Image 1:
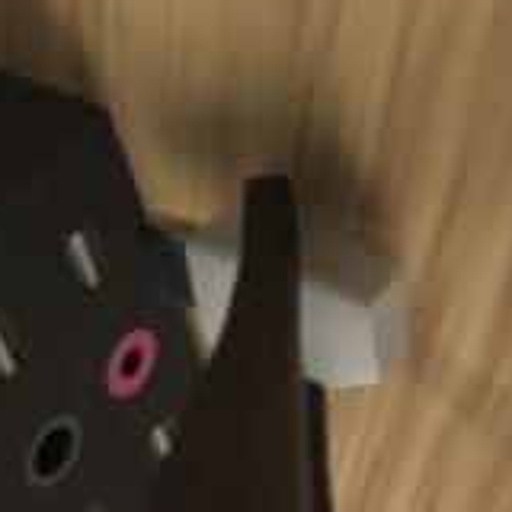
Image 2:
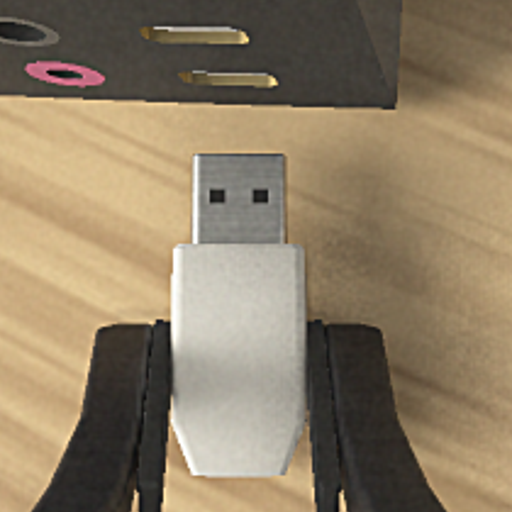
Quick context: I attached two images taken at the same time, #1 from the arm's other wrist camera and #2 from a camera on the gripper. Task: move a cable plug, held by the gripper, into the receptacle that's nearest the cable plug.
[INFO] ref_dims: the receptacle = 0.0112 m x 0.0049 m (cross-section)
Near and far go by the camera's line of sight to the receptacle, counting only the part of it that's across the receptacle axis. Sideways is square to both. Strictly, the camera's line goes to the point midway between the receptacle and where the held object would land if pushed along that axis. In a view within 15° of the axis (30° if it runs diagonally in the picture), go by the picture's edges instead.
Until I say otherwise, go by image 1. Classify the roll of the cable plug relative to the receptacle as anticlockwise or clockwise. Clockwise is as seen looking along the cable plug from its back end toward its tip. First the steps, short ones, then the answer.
Across its tip, its midline runs from [146, 215] to [162, 288]
Matched to the receptacle, that would run from [140, 221] to [168, 282]
So it's rolled about 13° clockwise
Answer: clockwise
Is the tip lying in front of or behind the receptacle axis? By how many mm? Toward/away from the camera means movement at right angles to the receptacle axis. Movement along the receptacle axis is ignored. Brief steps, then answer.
Image 1: tip at [154, 252], receptacle at [90, 263]
Image 2: tip at [238, 156], receptacle at [227, 79]
Let g be the gap along the axis, d the offset away from image 1's camera, and s the offset downward in image 1
s ≈ -4.6 mm
In image 1 it looks 7.0 mm out along the axis: 0.76 g + 0.65 d + 0.01 s = 7.0
In image 2 it looks 2.2 mm across the axis (right is positive): -0.71 d - 0.7 s = 2.2
Solving: g = 8.0 mm, d = 1.4 mm
Answer: behind, 1.4 mm
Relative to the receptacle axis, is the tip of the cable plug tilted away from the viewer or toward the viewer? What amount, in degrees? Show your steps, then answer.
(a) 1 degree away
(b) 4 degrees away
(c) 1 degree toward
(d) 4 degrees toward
If it were straight, the cable plug would be seen about 52° from end-on
It's seen about 48° from end-on
Its back end leans 52 - 48 = 4° toward the viewer, so its tip points away from the viewer
Answer: b
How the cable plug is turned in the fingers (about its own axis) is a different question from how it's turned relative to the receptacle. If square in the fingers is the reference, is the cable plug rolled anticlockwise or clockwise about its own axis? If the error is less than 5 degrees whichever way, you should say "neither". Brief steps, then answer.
Across its tip, its midline runs from [146, 215] to [162, 288]
Square in the fingers, that would run from [146, 215] to [162, 288]
So it's rolled about 0°
Answer: neither
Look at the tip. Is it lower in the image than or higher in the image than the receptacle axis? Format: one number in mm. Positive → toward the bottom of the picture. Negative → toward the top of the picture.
-4.6
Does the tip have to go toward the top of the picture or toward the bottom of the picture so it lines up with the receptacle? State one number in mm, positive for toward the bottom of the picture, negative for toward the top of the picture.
4.6
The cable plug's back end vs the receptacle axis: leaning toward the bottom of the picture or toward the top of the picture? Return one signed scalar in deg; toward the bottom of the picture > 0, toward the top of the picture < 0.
-4
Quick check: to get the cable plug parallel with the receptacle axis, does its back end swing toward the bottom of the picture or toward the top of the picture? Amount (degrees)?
down, 4 degrees
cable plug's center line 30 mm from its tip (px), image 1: [340, 312]
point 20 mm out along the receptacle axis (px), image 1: [202, 315]
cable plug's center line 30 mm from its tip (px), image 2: [238, 416]
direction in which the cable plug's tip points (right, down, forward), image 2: [0.00, -0.94, 0.34]
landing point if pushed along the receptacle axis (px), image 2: [245, 91]
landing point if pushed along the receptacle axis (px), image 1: [111, 233]
